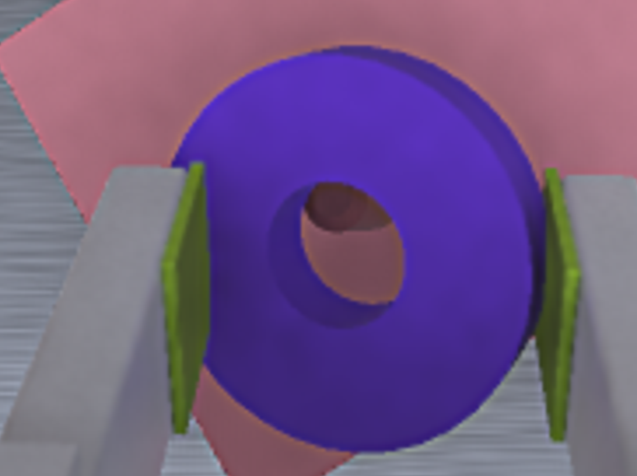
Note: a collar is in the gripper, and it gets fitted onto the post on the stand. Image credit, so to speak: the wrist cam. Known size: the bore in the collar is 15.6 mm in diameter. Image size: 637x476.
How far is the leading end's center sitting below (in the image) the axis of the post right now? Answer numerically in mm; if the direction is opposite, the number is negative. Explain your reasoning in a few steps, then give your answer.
Leading end at (364, 234), post at (332, 197)
Gap along the axis ≈ 6.7 mm
Pushed straight on, it lands at (375, 233)
Its miss has a component of 35.7 px toward the bottom of the picture
Scale that way ≈ 8.71 px/mm
Offset = 35.7 / 8.71 = 4.1 mm
Final answer: 4.1
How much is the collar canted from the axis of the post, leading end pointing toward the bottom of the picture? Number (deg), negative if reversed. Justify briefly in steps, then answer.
Leading end at (364, 234)
10 mm back along its center line: (328, 259)
If it were straight, that would be at (347, 235)
The difference has a component of 23.8 px toward the bottom of the picture
At about 9.95 px/mm, that's 23.8 / 9.95 = 2.4 mm
Its back end leans asin(2.4 / 10) = 14° that way, so its leading end points toward the top of the picture
Final answer: -14
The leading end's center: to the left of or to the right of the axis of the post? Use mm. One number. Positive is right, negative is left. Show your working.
Leading end at (364, 234), post at (332, 197)
Gap along the axis ≈ 6.7 mm
Pushed straight on, it lands at (375, 233)
Its miss has a component of 43.0 px right
Scale that way ≈ 8.41 px/mm
Offset = 43.0 / 8.41 = 5.1 mm
Final answer: 5.1
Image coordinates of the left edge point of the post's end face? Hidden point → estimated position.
(313, 198)
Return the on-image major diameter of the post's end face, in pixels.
40 px
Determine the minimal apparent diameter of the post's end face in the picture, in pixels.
38 px
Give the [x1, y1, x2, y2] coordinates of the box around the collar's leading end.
[198, 45, 551, 419]
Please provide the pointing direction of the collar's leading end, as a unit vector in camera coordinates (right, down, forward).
[0.37, -0.07, 0.93]
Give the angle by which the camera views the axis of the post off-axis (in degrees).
12°
